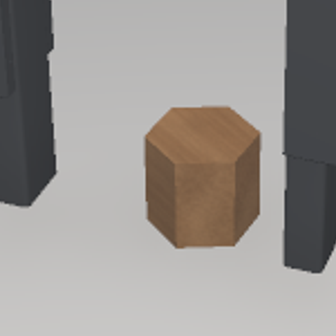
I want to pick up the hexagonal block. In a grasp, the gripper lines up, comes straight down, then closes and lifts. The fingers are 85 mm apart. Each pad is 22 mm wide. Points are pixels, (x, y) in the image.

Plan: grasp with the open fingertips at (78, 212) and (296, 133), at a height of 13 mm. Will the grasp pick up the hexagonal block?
Yes.
